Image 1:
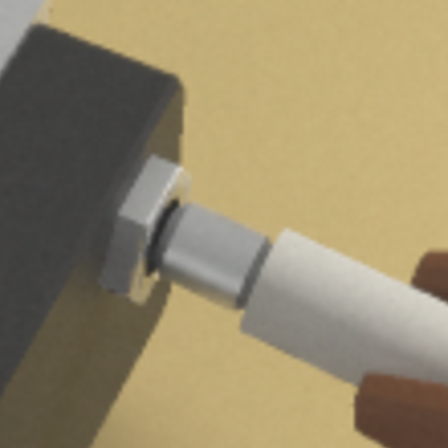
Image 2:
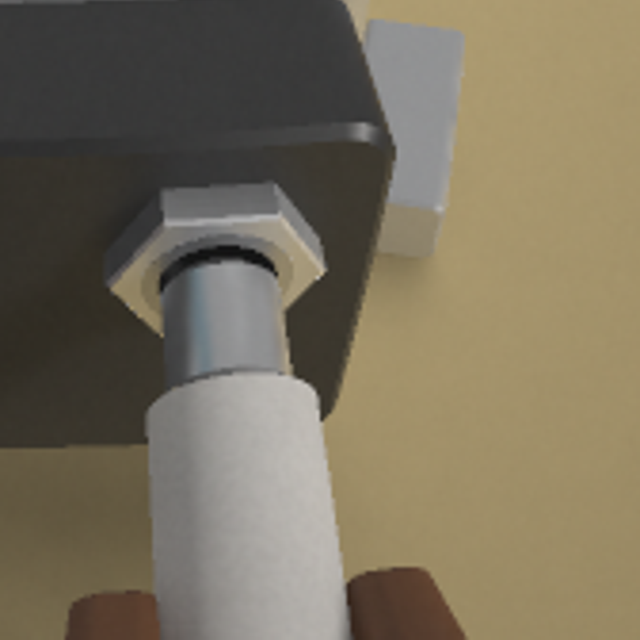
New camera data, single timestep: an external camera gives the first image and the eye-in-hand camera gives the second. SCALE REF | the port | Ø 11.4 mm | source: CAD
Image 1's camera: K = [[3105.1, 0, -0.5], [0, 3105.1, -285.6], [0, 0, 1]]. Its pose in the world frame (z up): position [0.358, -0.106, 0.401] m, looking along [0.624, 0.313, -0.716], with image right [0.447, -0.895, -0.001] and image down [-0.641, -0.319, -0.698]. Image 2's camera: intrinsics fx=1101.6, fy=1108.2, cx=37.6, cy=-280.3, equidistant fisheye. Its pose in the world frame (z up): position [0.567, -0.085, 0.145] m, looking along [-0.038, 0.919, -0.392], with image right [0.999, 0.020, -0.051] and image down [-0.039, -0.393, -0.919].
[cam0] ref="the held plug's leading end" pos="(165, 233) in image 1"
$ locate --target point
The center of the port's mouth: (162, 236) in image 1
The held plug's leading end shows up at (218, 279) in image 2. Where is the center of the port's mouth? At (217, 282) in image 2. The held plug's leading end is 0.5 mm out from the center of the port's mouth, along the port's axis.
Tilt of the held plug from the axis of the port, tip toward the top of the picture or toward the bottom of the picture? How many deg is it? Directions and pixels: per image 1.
up, 3°

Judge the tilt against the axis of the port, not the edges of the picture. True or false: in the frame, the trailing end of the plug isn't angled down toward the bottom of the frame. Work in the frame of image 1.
False

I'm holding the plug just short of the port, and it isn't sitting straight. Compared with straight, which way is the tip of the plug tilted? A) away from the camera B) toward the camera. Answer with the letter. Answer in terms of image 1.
B
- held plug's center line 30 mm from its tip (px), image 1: (375, 333)
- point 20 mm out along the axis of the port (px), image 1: (302, 294)
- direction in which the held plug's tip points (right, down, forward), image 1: [-0.89, -0.39, 0.24]
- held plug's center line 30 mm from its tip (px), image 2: (248, 580)
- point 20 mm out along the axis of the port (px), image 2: (239, 463)
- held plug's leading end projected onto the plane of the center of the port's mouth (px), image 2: (217, 275)
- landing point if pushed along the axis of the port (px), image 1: (162, 232)
